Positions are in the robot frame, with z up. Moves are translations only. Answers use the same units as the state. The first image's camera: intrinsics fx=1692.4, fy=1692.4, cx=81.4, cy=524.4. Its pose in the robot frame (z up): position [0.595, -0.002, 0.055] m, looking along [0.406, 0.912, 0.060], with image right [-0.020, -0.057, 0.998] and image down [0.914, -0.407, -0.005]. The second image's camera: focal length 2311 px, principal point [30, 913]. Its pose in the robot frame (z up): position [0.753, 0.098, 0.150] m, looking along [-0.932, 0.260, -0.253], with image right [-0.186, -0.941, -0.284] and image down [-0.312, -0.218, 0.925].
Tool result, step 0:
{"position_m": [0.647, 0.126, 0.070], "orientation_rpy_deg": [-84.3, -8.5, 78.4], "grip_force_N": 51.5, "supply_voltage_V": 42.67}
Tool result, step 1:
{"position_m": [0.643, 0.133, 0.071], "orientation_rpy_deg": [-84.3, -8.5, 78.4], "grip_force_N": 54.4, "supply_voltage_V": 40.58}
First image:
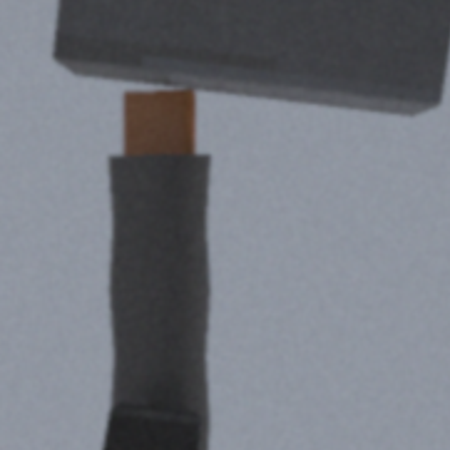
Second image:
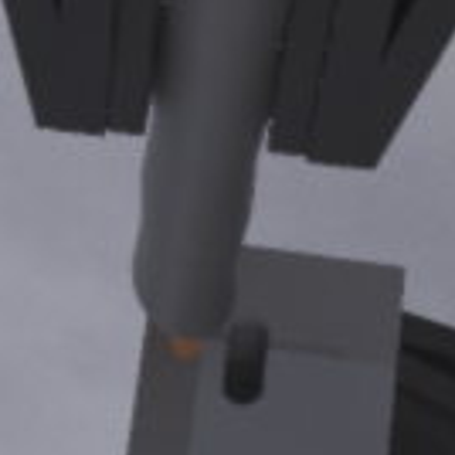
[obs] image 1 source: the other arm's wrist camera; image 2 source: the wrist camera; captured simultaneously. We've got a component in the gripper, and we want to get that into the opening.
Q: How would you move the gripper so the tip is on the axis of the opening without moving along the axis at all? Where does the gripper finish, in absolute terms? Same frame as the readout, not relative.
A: [0.642, 0.128, 0.072]

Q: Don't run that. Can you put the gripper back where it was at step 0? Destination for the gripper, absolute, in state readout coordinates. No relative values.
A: [0.647, 0.126, 0.070]
